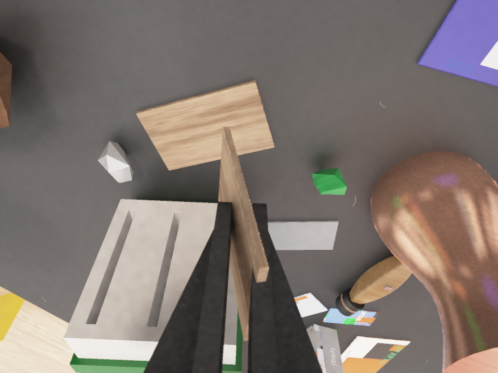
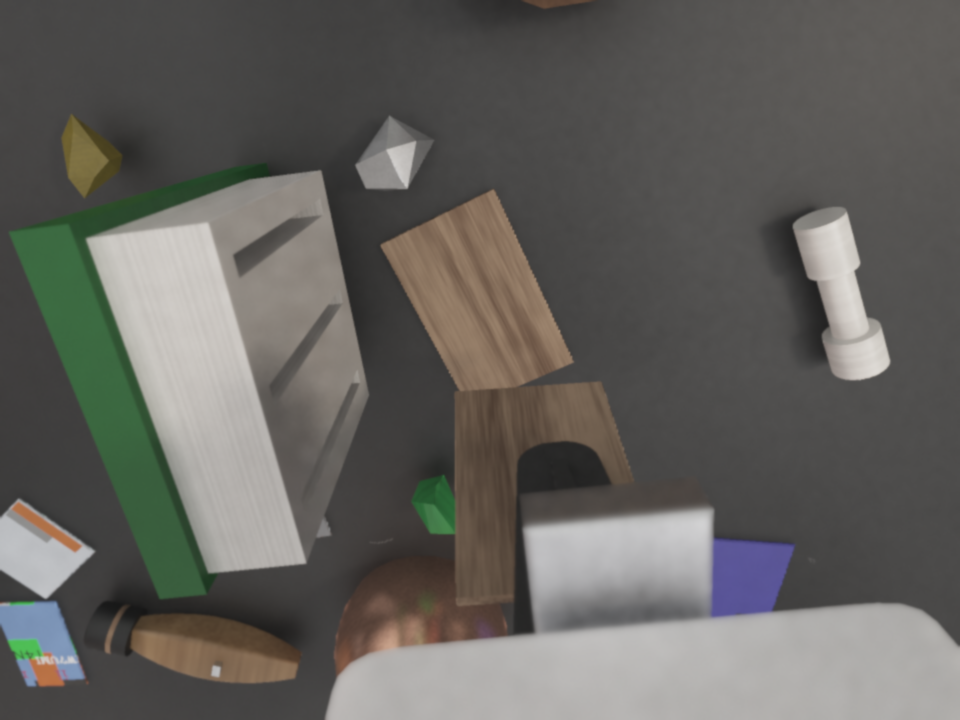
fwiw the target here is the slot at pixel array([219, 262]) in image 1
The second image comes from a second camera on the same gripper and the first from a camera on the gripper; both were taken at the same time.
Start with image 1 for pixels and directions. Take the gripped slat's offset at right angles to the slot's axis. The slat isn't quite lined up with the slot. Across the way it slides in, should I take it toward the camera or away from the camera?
away
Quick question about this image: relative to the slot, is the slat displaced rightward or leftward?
It's displaced rightward.
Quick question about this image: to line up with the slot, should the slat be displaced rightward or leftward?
It should be displaced leftward.
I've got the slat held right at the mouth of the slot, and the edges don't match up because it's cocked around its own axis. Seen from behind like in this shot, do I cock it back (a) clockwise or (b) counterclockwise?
a
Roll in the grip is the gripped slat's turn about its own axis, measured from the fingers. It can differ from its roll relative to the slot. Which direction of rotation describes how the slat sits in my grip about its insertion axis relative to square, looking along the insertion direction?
Counterclockwise
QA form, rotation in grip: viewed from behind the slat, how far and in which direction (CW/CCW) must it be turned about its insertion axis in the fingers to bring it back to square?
12° CW
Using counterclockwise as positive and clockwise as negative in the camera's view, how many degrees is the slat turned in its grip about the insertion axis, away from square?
+12°
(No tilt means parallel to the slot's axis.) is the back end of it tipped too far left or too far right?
right
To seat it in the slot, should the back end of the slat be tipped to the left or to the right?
left
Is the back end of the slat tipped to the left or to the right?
right
